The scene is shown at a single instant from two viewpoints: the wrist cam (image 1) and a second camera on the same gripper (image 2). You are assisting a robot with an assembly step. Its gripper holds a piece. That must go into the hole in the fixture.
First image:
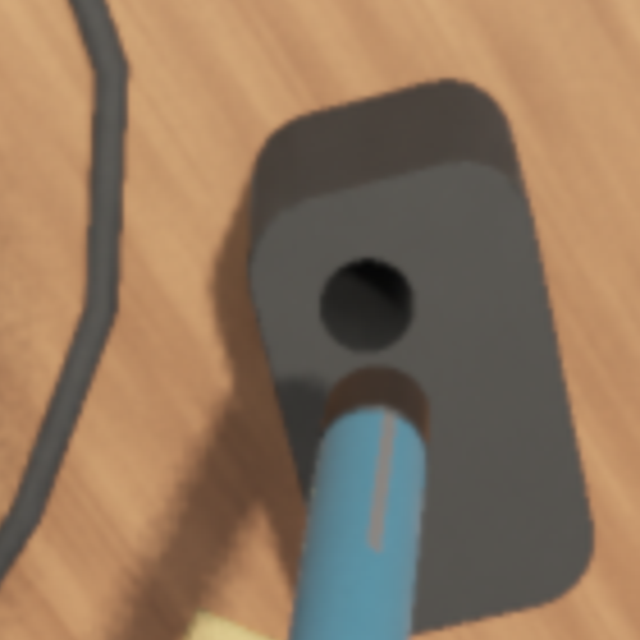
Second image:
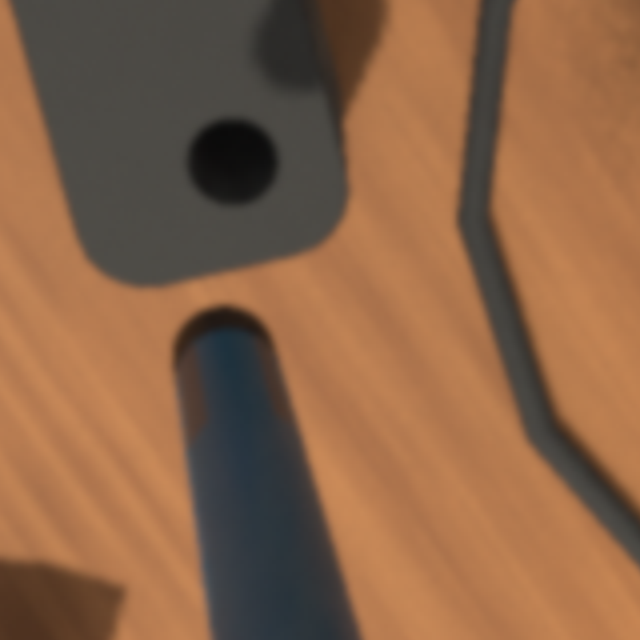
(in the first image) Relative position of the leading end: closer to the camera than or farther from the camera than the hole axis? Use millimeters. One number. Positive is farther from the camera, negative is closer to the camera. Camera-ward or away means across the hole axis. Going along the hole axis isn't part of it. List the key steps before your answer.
The first image: leading end at (378, 409), hole at (367, 306)
The second image: leading end at (223, 351), hole at (232, 162)
Let g be the gap along the axis, d the offset away from the first image's camera, and s the offset to the right in the first image
s ≈ 0.3 mm
In the first image it looks 7.6 mm out along the axis: 0.32 g + 0.95 d = 7.6
In the second image it looks 14.7 mm out along the axis: 0.28 g - 0.95 d + 0.16 s = 14.7
Solving: g = 37.1 mm, d = -4.5 mm
Answer: -4.5
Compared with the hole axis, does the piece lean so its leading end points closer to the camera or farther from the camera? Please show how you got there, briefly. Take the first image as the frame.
If it were straight, the piece would be seen about 21° from end-on
It's seen about 26° from end-on
Its rear end leans 26 - 21 = 5° farther from the camera, so its leading end points closer to the camera
Answer: closer
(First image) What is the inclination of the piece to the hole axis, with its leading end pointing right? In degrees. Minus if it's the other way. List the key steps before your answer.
Leading end at (378, 409)
30 mm back along its center line: (352, 610)
If it were straight, that would be at (390, 572)
The difference has a component of 40.9 px left
At about 14.86 px/mm, that's 40.9 / 14.86 = 2.8 mm
Its rear end leans asin(2.8 / 30) = 5° that way, so its leading end points right
Answer: 5
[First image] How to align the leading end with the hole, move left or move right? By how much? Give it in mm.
0.3 mm left
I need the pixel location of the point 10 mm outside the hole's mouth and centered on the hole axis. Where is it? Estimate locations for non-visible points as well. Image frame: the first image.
(369, 344)
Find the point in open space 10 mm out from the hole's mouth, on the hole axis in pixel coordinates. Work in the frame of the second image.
(230, 194)
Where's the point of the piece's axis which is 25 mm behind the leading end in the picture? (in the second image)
(244, 450)
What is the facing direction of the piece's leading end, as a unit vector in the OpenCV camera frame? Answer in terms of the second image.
[0.01, -0.18, 0.98]
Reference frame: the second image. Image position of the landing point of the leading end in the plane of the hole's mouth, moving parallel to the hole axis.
(233, 208)
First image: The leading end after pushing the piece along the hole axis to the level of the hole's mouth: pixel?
(367, 256)
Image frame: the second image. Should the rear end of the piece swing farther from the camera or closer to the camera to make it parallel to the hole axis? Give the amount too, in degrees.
6 degrees farther
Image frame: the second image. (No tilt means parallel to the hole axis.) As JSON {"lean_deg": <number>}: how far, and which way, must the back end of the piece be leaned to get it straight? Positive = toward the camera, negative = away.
{"lean_deg": -6}
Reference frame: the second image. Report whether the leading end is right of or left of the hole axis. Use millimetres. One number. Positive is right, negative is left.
0.4
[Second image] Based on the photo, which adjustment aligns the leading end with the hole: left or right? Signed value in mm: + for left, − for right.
0.4
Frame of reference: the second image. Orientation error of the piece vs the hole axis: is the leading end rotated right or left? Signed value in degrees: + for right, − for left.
-4
